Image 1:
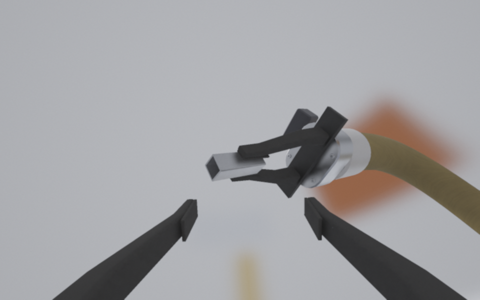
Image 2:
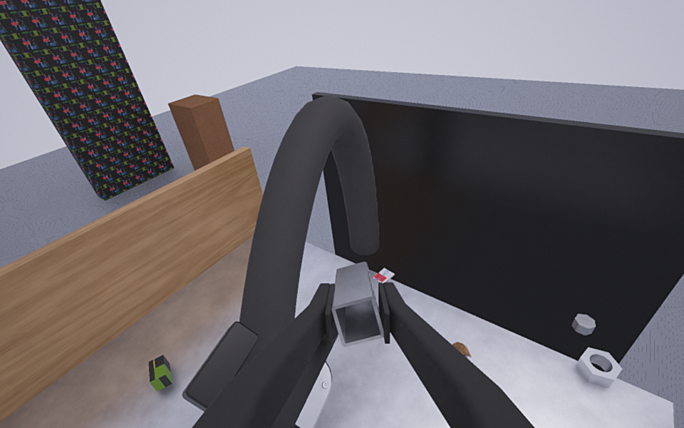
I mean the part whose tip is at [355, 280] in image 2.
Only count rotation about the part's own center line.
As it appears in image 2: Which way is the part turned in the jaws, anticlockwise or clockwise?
Anticlockwise
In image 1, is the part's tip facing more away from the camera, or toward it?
Toward
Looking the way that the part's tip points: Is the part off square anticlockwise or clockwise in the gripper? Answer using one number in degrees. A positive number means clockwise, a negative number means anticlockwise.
-14
